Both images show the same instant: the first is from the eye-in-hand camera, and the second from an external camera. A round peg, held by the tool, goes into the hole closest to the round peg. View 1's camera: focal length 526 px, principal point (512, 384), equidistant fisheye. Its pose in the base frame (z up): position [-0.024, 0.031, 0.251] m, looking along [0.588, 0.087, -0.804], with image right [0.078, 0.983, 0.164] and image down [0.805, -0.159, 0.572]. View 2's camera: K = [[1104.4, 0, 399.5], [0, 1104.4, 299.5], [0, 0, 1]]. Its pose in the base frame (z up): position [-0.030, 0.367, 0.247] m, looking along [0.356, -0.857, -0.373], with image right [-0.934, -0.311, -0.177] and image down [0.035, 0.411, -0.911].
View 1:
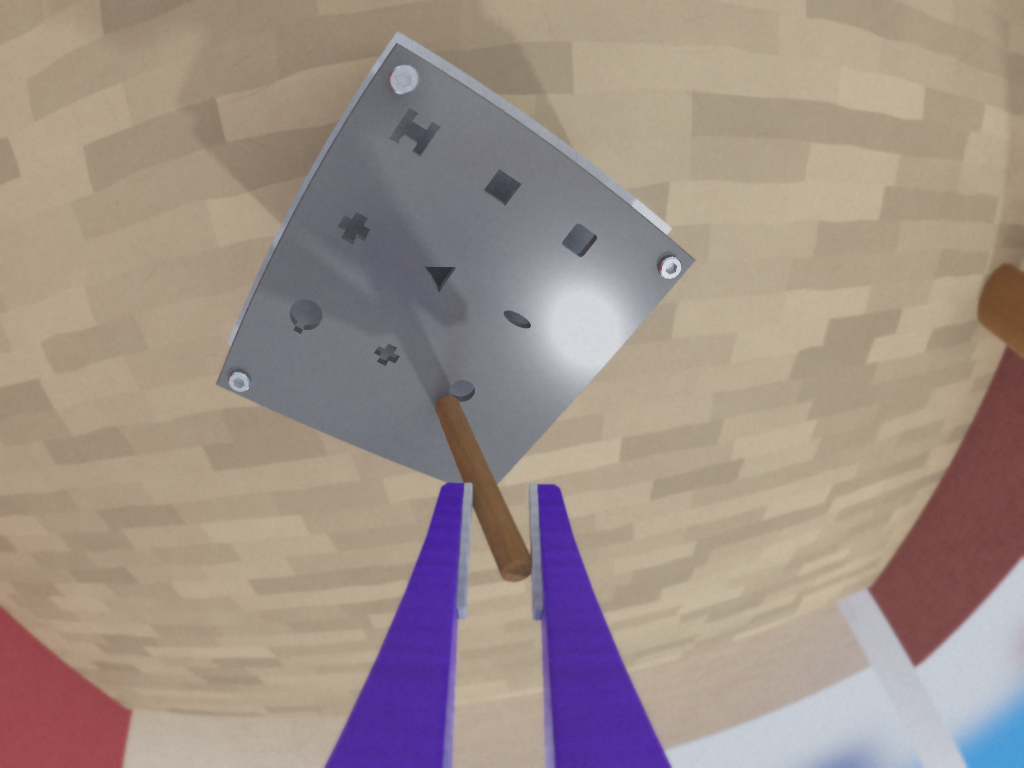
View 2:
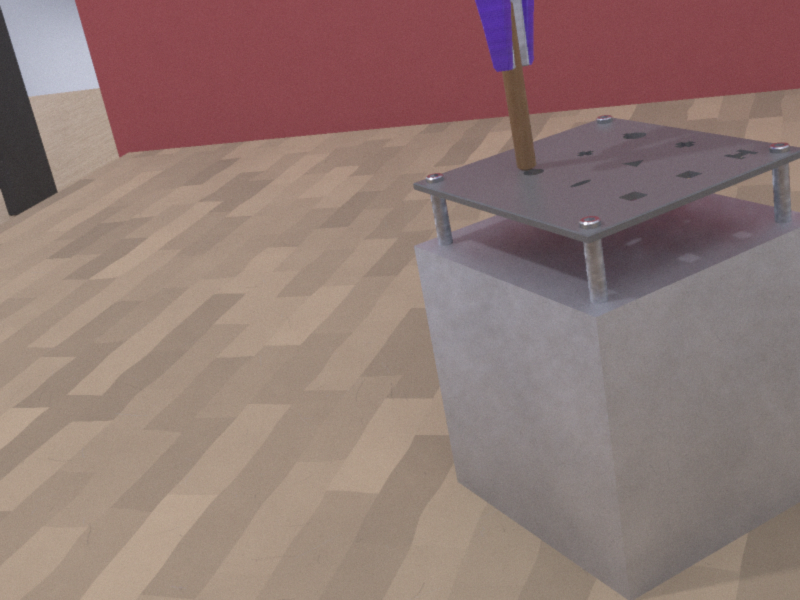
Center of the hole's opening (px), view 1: (462, 391)
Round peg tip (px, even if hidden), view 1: (446, 405)
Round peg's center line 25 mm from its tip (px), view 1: (472, 466)
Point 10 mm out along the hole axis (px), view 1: (465, 415)
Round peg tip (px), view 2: (526, 166)
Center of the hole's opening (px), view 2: (533, 172)
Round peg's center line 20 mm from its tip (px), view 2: (518, 110)
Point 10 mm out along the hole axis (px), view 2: (529, 142)
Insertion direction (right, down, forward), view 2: [0.18, 0.91, 0.37]
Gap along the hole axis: 0.6 mm
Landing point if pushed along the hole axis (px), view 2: (527, 168)
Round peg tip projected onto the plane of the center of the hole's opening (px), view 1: (446, 403)

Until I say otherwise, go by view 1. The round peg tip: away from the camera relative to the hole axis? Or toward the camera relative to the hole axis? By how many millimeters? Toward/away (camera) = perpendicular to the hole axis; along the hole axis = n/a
3.3 mm away

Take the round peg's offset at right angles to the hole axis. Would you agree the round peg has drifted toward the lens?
No

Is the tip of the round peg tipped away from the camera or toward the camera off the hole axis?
Away

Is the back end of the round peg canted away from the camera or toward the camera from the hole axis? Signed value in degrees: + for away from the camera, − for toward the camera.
-2.3

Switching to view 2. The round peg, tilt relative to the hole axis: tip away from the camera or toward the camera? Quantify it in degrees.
9.8 degrees away

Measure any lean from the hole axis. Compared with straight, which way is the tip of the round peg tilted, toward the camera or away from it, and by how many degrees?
Away from the camera, 9.8°
